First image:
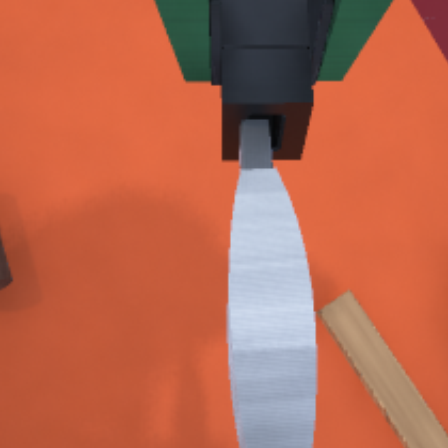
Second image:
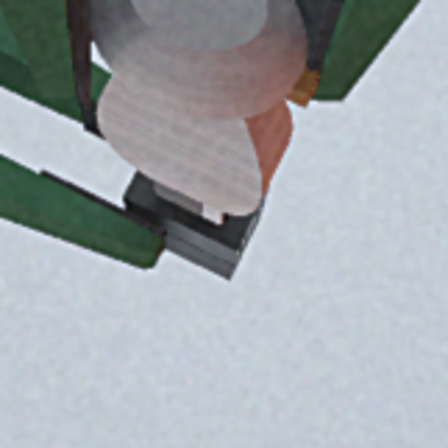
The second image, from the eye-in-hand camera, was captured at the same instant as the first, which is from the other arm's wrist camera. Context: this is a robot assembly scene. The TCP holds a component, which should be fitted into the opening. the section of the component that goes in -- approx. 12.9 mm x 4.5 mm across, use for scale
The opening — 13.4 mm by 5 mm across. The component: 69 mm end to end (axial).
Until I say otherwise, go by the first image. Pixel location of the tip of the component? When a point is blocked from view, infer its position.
(253, 136)
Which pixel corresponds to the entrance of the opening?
(264, 133)
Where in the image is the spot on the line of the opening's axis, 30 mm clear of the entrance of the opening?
(271, 323)
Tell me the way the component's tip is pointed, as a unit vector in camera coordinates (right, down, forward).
[-0.09, -0.87, 0.48]
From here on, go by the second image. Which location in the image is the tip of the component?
(193, 198)
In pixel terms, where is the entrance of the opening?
(196, 189)
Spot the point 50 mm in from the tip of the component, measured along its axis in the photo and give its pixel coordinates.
(196, 71)
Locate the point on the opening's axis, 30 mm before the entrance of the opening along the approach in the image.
(200, 129)
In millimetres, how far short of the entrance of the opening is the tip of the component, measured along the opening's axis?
0.4 mm
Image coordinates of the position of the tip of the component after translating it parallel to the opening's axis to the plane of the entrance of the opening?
(193, 199)
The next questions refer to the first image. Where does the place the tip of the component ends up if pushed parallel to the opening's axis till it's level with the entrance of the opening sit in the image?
(253, 134)
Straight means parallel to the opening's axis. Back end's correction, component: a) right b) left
b
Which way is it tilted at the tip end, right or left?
left
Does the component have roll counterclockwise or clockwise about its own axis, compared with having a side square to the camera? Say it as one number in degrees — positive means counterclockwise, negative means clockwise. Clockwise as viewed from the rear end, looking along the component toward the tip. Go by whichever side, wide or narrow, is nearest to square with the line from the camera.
-4
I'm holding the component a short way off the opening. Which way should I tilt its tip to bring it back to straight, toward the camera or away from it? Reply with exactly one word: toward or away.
toward
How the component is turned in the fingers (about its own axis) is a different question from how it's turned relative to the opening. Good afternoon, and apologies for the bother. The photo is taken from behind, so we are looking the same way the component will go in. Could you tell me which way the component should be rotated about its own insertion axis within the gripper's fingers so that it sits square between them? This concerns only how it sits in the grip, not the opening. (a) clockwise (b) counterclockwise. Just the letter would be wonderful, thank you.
b
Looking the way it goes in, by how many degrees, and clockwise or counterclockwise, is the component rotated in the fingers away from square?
It's rotated 27° clockwise away from square.
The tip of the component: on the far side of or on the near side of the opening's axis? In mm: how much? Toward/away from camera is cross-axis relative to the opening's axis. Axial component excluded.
far side, 0.2 mm
